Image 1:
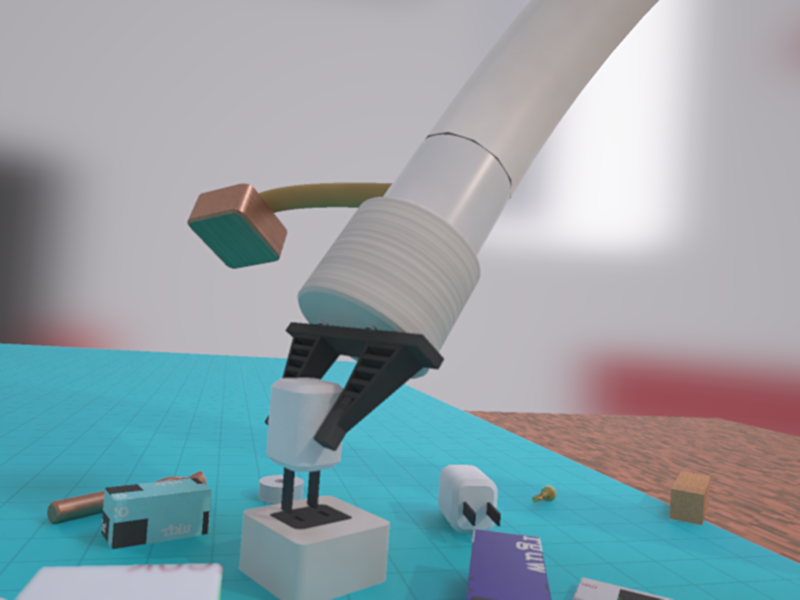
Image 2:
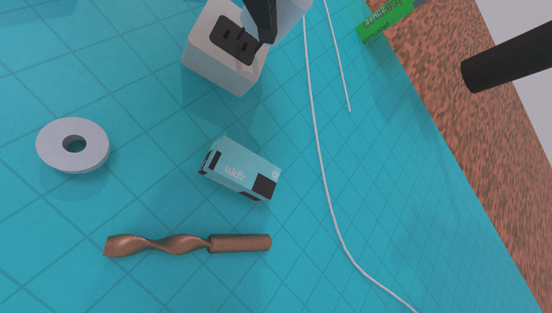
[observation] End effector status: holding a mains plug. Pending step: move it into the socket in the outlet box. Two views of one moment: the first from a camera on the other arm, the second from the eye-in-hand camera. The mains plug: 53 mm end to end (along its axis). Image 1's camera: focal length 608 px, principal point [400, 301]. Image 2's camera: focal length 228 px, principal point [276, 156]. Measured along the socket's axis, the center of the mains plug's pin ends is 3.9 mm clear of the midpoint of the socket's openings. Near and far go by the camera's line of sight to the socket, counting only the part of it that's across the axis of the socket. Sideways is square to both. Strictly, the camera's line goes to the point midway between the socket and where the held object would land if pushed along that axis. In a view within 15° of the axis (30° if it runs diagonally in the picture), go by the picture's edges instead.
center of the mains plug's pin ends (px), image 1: [299, 509]
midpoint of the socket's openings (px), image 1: [311, 515]
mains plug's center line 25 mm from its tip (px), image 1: [303, 448]
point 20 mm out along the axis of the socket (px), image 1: [314, 468]
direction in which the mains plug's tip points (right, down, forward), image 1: [-0.07, 1.00, -0.03]
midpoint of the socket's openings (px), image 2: [235, 40]
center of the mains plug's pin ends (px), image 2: [247, 42]
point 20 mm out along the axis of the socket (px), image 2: [249, 19]
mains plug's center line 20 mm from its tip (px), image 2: [262, 21]
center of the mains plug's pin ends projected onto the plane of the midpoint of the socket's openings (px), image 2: [245, 46]
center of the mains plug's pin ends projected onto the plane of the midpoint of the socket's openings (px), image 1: [298, 518]
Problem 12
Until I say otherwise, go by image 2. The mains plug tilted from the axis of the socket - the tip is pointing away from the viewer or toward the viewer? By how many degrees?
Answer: 0°
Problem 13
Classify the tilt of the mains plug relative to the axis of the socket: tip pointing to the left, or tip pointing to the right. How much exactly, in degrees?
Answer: 0°
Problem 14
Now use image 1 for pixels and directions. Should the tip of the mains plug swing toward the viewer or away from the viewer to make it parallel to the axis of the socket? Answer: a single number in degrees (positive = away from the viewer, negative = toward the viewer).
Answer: 0
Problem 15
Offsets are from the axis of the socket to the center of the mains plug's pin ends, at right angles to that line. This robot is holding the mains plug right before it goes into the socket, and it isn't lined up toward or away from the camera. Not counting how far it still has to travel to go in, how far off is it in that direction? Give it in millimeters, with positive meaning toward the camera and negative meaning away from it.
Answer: +4 mm
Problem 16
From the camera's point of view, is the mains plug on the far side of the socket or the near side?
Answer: The near side
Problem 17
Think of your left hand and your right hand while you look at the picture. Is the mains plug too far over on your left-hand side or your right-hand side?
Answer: It's too far over on the left-hand side.
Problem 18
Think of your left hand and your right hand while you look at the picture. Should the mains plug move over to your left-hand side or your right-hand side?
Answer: It should move over to the right-hand side.
